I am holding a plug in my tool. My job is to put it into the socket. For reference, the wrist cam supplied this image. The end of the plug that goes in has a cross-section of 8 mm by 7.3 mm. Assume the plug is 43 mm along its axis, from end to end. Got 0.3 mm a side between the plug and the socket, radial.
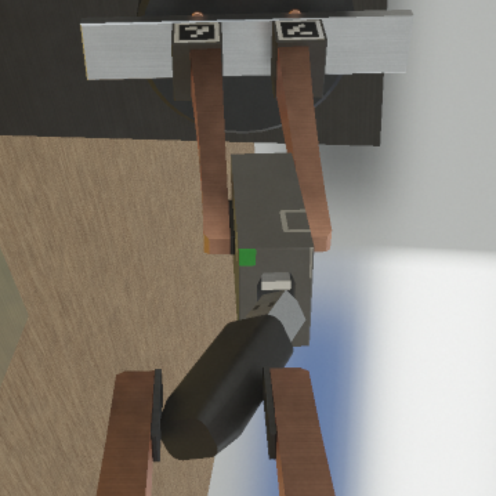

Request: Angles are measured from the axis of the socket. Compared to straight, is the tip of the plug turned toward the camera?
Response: No
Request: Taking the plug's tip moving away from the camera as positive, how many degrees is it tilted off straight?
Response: 5°
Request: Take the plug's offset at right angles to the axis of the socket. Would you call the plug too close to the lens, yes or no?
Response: Yes
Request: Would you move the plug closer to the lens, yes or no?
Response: No
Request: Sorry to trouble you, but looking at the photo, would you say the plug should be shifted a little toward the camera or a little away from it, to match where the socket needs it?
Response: away
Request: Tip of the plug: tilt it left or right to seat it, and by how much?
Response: Left by 26°
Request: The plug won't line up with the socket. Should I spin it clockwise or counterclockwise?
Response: Spin it 27° clockwise.
